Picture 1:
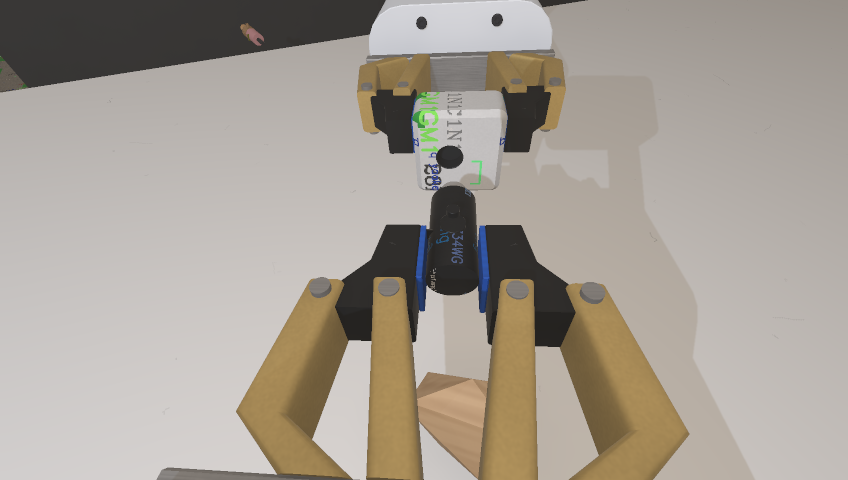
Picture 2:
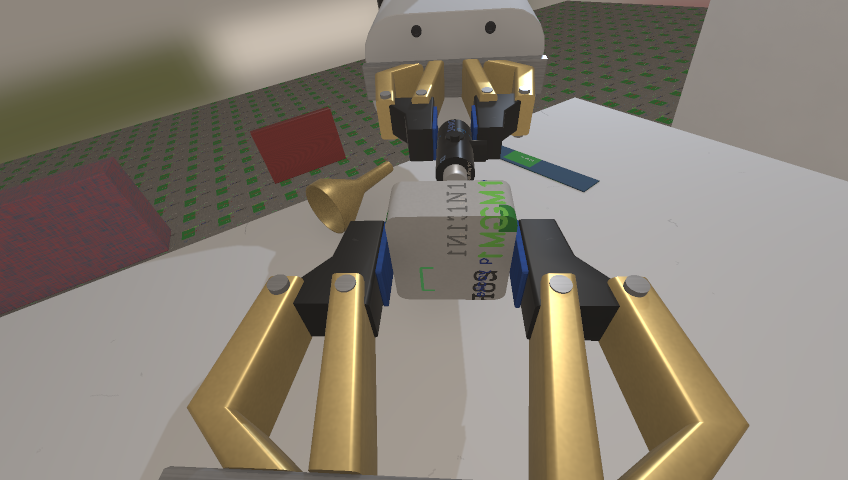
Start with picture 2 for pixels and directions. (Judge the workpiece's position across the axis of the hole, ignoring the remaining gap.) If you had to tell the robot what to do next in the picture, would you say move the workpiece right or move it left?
I'd say move it right.
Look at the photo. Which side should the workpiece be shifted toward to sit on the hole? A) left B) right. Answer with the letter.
B
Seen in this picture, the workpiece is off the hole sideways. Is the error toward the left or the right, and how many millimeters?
Toward the left, 1.5 mm
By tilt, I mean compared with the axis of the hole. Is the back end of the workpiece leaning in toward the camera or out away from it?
away
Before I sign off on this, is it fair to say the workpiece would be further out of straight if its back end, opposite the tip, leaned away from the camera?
Yes
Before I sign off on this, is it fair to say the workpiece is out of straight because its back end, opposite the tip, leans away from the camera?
Yes
